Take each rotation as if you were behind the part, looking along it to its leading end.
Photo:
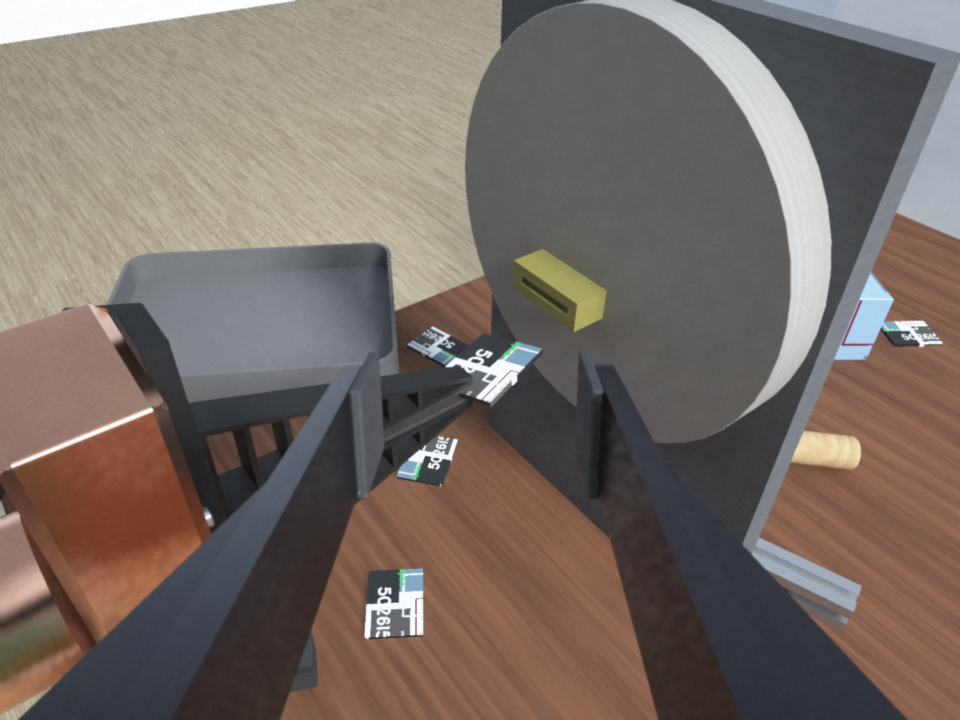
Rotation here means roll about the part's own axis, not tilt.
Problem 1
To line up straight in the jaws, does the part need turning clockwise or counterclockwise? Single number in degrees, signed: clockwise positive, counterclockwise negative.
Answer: 9
